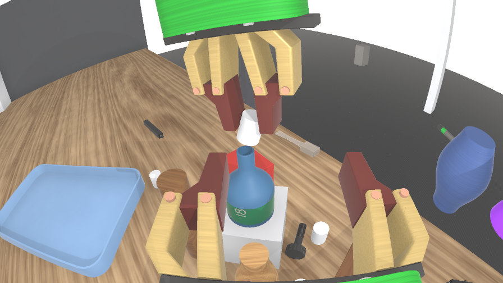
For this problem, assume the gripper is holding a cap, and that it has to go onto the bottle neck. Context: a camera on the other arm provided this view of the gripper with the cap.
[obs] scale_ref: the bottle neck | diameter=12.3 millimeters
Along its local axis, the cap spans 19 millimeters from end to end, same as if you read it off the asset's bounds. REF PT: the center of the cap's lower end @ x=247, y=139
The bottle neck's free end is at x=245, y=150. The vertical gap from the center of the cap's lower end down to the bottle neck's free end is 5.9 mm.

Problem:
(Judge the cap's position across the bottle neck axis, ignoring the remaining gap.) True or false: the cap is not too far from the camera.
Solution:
False

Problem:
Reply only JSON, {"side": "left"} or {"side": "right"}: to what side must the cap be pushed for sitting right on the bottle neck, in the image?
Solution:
{"side": "left"}

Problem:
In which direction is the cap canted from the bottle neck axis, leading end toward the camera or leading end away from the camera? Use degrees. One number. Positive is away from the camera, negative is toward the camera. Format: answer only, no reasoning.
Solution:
2.0

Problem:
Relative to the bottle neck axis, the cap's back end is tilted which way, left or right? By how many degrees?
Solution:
right, 16.5 deg

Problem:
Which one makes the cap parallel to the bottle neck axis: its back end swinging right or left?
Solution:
left

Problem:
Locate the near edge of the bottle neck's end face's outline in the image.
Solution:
x=245, y=156

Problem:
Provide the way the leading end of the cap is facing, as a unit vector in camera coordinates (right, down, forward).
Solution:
[-0.23, 0.79, 0.57]

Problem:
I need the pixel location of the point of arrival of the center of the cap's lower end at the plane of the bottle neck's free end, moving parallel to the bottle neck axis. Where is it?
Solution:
x=248, y=146

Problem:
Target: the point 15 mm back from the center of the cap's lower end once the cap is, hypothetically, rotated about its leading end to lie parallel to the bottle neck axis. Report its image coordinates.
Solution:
x=246, y=120
